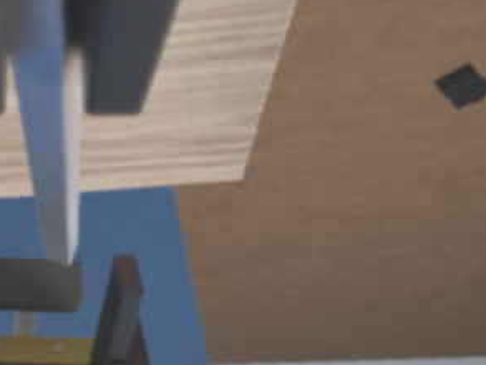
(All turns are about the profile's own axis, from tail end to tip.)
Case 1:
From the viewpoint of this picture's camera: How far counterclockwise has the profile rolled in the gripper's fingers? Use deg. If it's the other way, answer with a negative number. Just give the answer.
-21
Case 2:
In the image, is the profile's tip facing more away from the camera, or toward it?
Away
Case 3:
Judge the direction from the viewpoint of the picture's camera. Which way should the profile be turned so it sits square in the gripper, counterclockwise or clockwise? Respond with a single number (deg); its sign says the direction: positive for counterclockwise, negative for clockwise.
21
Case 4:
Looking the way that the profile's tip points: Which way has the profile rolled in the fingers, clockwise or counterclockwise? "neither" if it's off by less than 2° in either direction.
Clockwise
